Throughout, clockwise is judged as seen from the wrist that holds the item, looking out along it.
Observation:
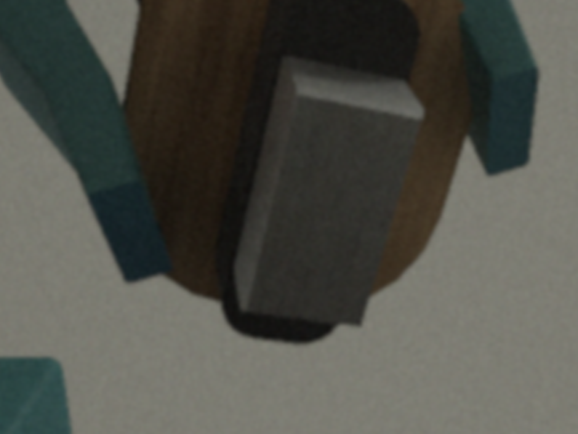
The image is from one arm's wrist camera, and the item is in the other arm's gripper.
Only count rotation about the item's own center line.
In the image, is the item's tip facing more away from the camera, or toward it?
toward

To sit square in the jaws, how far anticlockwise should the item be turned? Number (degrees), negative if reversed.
-26
